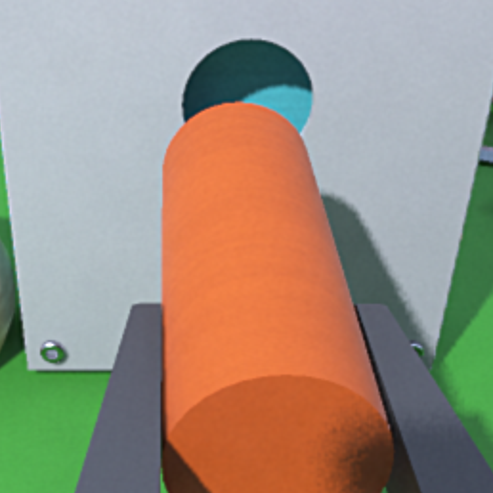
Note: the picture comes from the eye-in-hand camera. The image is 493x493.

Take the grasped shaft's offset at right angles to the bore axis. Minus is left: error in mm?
-3.5 mm
